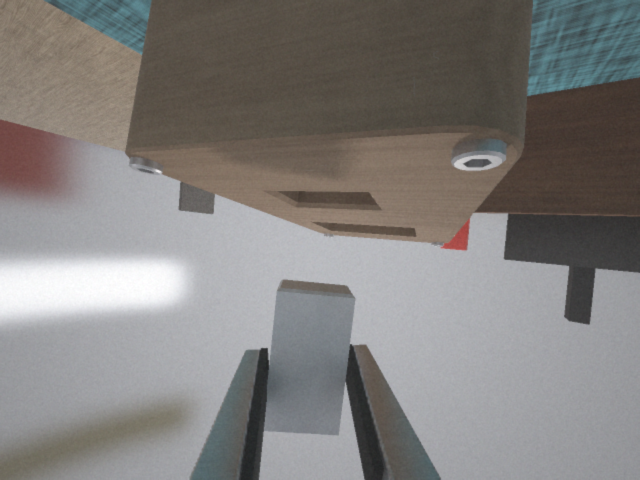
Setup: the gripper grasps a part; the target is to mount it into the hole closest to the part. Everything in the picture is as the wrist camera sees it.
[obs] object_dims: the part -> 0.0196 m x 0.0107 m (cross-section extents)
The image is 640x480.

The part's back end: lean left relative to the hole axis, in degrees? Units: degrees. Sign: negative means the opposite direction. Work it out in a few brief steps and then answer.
Tip at (315,286)
30 mm back along its center line: (304,393)
If it were straight, that would be at (302,402)
The difference has a component of 0.6 px right
At about 3.74 px/mm, that's 0.6 / 3.74 = 0.2 mm
Its back end leans asin(0.2 / 30) = 0° that way
Final answer: 0
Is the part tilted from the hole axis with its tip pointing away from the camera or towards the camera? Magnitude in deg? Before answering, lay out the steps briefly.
If it were straight, the part would be seen about 96° from end-on
It's seen about 104° from end-on
Its back end leans 104 - 96 = 8° away from the camera, so its tip points towards the camera
Final answer: 8 degrees towards
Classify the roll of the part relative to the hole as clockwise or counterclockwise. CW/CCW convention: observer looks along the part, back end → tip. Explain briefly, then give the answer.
Across its tip, its midline runs from (281,283) to (349,289)
Matched to the hole, that would run from (286,280) to (348,293)
So it's rolled about 26° clockwise
Final answer: Clockwise
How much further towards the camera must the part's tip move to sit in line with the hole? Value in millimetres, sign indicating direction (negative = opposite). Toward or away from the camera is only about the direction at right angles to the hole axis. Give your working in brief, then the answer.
Tip at (315,286), hole at (325,201)
Gap along the axis ≈ 23.2 mm
Pushed straight in, it lands at (325,201)
Its miss has a component of 0.2 px away from the camera
Scale that way ≈ 0.8 px/mm
Offset = 0.2 / 0.8 = 0.2 mm
Final answer: 0.2
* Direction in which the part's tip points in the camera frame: [0.11, -0.99, -0.07]
